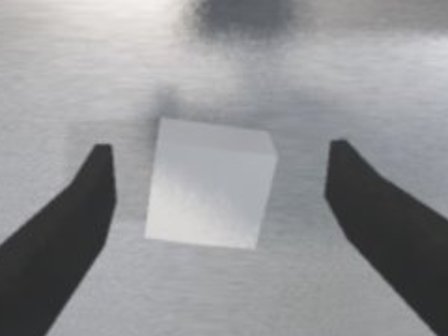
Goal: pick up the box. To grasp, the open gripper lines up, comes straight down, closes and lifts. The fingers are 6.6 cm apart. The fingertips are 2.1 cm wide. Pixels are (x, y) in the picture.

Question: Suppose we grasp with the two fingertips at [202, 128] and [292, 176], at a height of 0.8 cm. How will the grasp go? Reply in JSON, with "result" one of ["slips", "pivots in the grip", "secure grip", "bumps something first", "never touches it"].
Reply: {"result": "bumps something first"}
